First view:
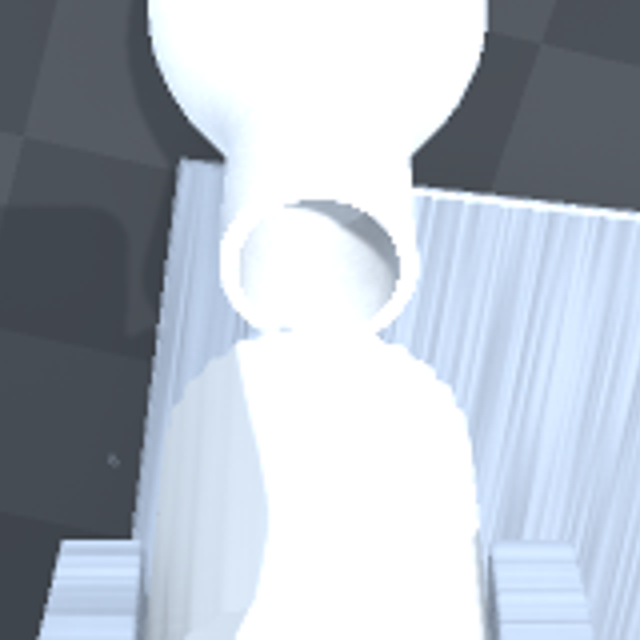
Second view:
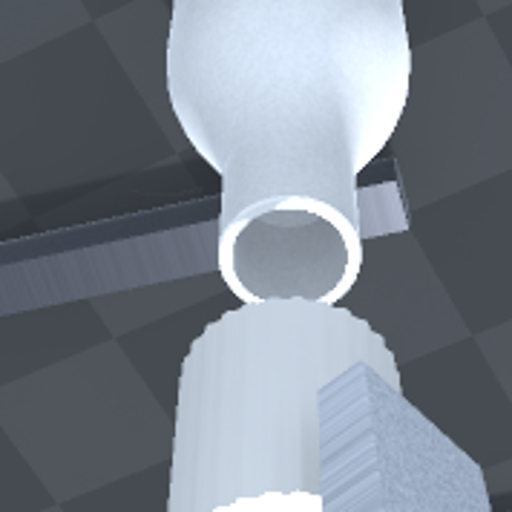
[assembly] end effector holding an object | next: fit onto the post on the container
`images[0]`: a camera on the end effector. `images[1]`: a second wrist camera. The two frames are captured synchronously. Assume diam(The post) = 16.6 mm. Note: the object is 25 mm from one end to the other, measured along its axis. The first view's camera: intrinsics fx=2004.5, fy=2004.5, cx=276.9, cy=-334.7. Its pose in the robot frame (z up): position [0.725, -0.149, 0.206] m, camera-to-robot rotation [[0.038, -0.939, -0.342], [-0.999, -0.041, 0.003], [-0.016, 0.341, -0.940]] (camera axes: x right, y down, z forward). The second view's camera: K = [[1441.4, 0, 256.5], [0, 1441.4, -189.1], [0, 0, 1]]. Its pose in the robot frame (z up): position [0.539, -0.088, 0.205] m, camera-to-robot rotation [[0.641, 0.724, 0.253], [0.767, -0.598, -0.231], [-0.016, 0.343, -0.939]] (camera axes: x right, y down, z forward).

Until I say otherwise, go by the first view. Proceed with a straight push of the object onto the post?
Yes. It's lined up and straight, so slide it straight on.
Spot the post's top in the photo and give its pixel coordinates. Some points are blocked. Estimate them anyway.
x=318, y=268
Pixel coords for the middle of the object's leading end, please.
x=317, y=452
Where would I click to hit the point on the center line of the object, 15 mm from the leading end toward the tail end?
x=317, y=613
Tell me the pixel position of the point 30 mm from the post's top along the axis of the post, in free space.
x=319, y=539
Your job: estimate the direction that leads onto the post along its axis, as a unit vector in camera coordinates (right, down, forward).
[0.02, -0.34, 0.94]
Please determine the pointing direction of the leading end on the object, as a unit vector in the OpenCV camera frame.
[0.02, -0.34, 0.94]
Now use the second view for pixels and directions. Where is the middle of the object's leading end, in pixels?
x=289, y=386
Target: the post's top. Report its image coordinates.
x=289, y=257
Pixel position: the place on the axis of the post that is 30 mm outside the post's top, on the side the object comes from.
x=291, y=454
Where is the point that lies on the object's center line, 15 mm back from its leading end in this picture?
x=290, y=503
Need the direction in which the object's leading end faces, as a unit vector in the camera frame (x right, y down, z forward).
[0.02, -0.34, 0.94]
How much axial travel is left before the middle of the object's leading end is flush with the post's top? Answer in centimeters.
2.1 cm
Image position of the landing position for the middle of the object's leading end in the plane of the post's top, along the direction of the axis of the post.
x=288, y=255
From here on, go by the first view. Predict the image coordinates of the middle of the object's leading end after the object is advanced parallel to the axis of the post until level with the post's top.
x=316, y=271
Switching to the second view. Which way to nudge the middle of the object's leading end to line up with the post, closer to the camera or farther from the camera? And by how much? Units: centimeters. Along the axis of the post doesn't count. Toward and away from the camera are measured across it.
0.0 cm
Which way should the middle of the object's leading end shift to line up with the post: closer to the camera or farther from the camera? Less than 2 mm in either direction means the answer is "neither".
neither
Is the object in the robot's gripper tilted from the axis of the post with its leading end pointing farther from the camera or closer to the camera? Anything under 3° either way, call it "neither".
neither
